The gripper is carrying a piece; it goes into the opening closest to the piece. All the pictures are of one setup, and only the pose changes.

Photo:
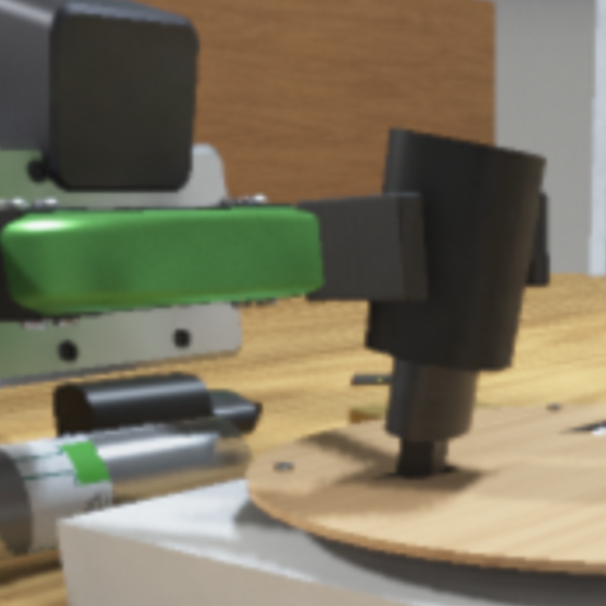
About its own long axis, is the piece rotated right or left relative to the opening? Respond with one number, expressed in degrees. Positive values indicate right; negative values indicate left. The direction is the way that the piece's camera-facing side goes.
22
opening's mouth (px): [424, 471]
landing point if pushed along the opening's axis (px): [423, 474]

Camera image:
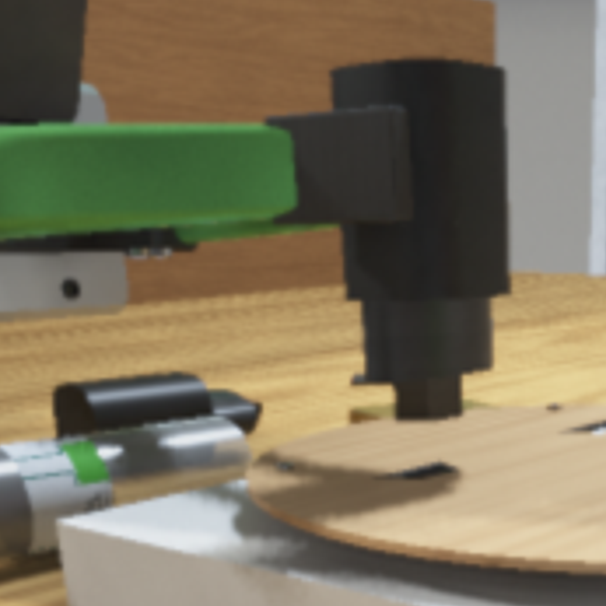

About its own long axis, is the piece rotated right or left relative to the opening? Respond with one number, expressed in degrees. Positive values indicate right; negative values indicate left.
0

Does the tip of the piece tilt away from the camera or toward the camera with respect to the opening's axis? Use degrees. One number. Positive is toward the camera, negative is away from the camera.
3
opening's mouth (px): [424, 471]
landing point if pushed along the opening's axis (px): [435, 478]
